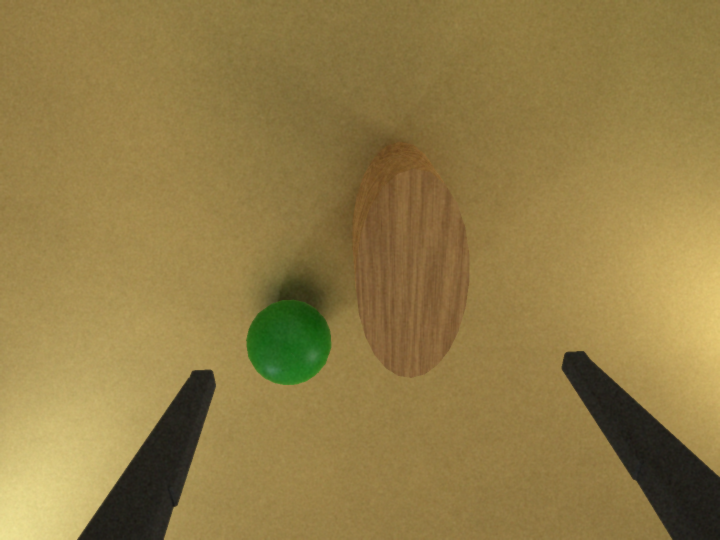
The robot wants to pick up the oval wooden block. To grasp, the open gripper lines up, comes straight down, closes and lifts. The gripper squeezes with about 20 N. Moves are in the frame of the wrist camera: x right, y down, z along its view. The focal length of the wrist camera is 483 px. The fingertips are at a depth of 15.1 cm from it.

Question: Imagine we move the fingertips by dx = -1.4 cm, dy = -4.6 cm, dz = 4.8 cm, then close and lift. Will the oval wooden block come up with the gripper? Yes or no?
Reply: Yes

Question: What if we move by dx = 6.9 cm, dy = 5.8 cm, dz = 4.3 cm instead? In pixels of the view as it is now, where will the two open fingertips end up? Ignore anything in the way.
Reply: (420, 499) and (688, 484)

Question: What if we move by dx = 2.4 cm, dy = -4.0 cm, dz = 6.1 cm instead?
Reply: (312, 255) and (558, 244)
